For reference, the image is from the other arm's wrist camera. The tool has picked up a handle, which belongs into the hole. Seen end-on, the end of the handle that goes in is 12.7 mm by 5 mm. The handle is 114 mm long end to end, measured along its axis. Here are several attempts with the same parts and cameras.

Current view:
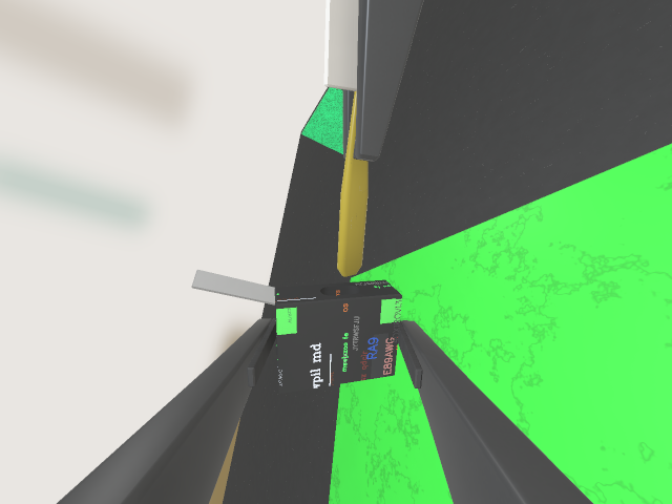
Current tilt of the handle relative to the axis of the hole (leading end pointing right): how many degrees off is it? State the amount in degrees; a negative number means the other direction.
-1.3

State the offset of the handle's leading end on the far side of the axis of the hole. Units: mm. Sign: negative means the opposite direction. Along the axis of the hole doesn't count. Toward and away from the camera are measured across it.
12.3

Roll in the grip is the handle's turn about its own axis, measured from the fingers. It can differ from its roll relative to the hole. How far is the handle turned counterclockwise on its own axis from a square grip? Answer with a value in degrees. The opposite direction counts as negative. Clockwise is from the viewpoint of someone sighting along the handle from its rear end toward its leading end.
18.8
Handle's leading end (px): (349, 274)

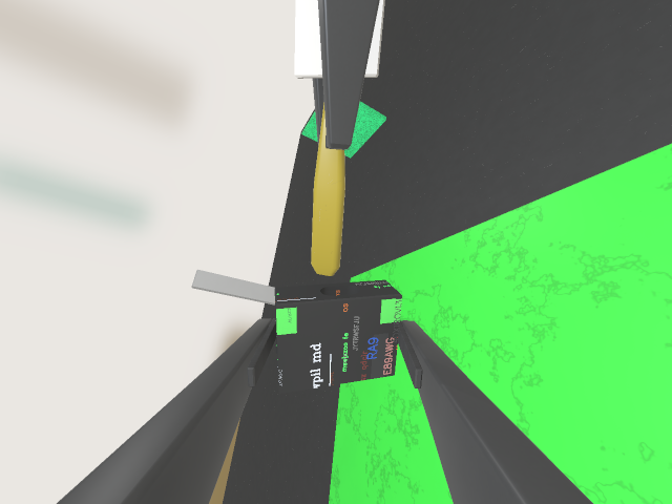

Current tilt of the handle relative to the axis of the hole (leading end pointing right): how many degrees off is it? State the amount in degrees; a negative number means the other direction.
-2.0

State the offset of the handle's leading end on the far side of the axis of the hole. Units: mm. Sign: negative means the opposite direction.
3.3

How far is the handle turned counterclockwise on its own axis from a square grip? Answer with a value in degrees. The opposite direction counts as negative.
-31.7
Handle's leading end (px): (324, 273)

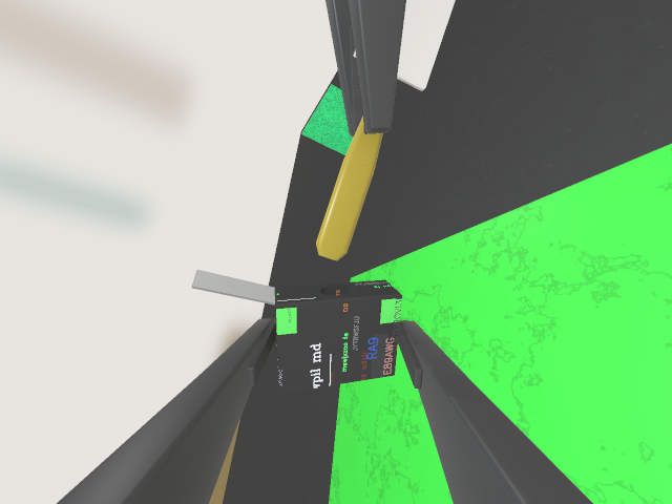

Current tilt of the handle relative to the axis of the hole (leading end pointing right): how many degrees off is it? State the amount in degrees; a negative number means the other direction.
-17.1

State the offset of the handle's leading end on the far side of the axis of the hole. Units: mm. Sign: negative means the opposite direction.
-6.3

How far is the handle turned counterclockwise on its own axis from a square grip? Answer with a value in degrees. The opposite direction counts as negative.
-6.6
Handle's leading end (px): (328, 257)

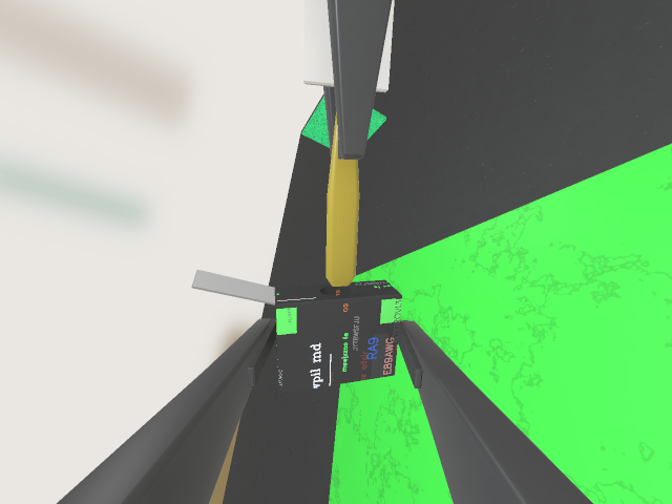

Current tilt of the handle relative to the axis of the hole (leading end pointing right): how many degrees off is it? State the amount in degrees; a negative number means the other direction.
0.0

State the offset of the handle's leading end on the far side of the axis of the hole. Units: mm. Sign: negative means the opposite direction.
0.0

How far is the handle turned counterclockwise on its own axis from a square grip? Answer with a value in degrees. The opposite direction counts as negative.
0.0
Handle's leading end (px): (340, 284)

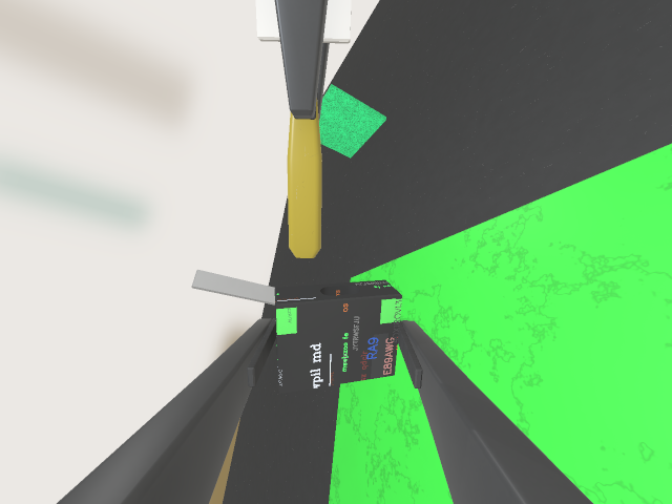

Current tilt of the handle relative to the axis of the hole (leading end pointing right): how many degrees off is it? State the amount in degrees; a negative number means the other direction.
0.0

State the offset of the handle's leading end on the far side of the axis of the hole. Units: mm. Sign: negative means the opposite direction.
-1.6

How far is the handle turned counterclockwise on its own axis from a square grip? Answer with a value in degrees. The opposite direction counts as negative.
0.0
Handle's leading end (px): (305, 257)

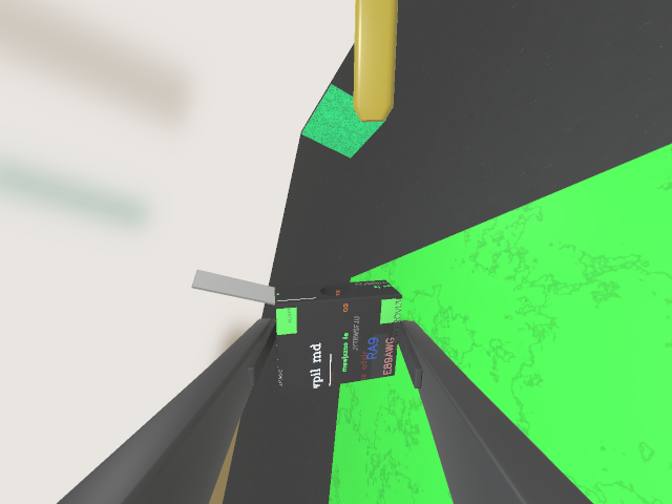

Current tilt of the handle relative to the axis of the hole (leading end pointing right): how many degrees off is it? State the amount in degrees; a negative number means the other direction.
1.3

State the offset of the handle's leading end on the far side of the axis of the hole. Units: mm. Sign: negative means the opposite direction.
-11.8
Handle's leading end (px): (372, 120)
